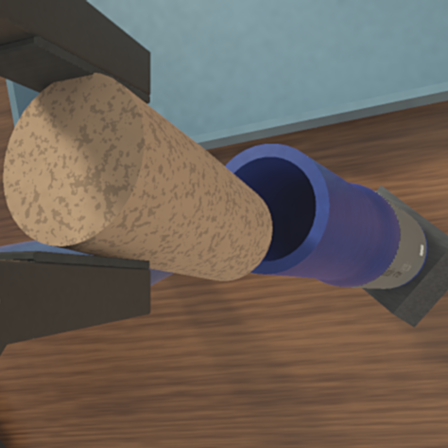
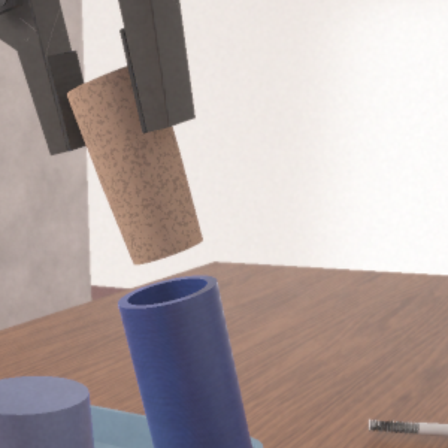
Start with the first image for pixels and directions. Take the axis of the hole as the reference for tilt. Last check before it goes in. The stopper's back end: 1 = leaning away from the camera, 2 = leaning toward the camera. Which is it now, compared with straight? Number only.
1
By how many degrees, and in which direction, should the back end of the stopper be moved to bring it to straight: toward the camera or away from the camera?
2°, toward the camera
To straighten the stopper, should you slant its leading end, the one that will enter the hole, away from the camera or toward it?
away
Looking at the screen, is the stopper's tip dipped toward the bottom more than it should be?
Yes
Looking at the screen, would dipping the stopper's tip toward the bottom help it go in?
No
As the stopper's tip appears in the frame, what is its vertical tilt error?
Tip tilted down
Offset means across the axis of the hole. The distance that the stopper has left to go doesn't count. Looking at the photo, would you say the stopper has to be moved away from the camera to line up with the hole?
No
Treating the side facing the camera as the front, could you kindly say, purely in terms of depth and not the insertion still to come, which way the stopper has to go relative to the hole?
Toward the front
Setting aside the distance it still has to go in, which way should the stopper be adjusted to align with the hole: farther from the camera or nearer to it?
Nearer
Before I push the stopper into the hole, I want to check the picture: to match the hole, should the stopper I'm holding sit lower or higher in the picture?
higher
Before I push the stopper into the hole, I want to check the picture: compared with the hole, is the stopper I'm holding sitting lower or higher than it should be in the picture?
lower
